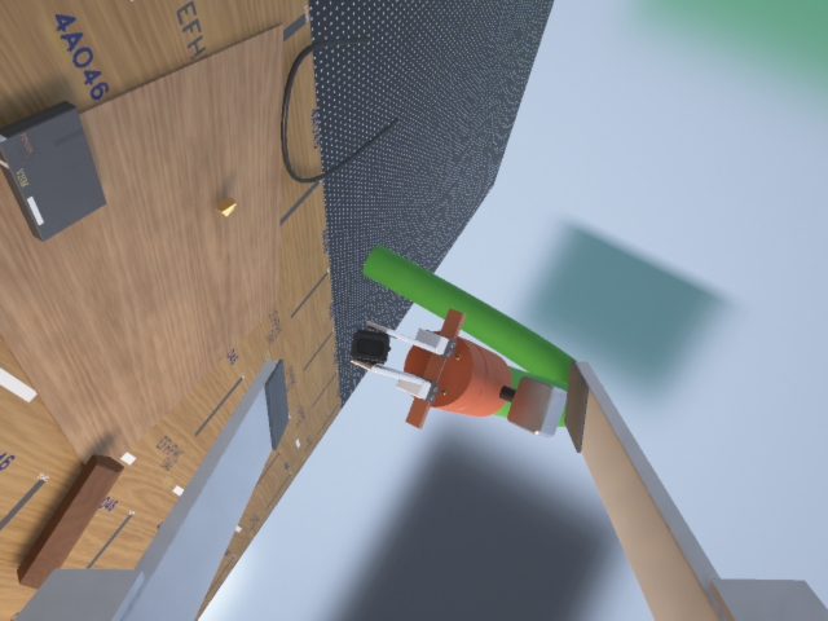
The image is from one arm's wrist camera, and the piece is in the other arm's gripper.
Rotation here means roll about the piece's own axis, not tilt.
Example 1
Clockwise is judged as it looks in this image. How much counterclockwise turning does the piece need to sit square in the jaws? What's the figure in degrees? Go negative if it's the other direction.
-13
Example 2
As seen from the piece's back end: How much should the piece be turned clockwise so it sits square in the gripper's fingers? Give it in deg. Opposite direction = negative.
-13
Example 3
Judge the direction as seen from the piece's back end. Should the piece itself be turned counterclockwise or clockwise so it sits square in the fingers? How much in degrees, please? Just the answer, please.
counterclockwise, 13°
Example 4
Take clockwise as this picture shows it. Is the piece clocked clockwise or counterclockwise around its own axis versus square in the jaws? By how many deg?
counterclockwise, 13°
